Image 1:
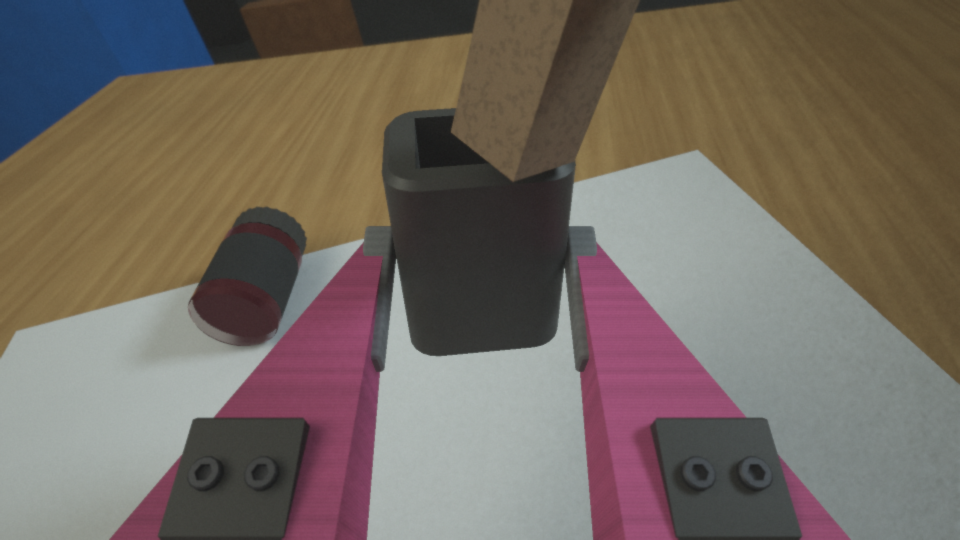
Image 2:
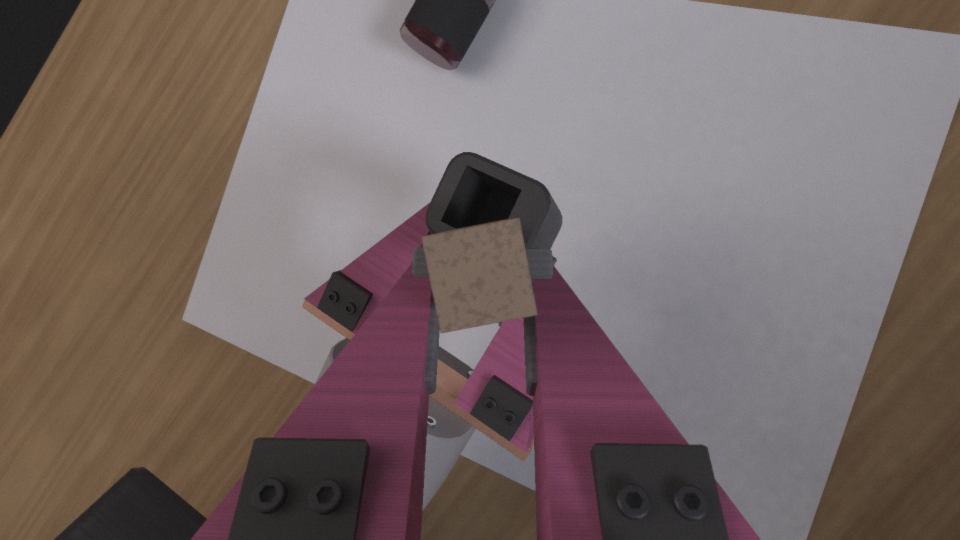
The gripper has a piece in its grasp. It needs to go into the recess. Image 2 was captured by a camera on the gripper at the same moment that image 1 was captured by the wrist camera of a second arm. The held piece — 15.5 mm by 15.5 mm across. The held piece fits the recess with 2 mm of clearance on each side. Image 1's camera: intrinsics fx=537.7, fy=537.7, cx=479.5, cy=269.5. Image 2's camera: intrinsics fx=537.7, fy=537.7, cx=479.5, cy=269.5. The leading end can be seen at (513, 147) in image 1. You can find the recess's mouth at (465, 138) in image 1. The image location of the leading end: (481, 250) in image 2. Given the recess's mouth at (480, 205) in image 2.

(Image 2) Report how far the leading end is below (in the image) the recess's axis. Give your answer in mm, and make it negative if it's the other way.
14.2
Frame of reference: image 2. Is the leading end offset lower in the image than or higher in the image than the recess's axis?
Lower
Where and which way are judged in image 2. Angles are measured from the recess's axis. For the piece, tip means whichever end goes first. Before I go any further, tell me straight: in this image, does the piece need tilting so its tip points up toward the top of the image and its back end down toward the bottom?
No
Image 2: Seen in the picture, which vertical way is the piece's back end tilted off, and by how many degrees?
Down, 7°
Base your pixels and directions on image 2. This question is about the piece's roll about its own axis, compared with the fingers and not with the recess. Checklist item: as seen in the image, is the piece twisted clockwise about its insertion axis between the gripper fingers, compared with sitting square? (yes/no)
No
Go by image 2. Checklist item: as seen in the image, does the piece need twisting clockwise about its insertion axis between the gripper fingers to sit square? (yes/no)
Yes
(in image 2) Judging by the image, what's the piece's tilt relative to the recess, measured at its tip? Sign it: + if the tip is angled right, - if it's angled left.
-13°
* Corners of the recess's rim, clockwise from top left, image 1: (414, 118), (508, 111), (523, 160), (415, 168)
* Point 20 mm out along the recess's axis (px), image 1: (460, 30)
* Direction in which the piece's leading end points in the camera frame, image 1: [-0.23, 0.72, 0.65]
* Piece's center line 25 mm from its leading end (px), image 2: (481, 255)
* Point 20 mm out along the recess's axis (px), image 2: (464, 194)
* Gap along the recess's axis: 4.2 mm
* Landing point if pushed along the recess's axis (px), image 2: (484, 251)
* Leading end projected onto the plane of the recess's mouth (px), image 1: (512, 169)
